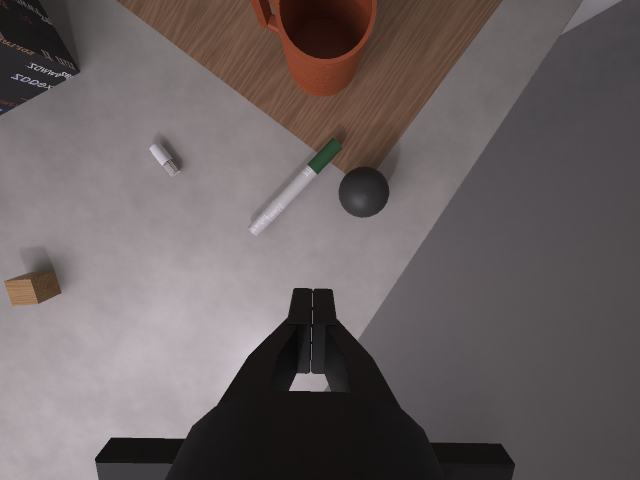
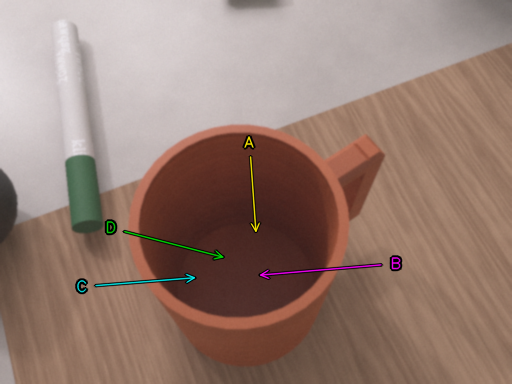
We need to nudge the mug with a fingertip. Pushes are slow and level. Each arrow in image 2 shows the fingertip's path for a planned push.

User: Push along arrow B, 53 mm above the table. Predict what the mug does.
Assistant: It slides, and turns clockwise by about 35° (seen from above).
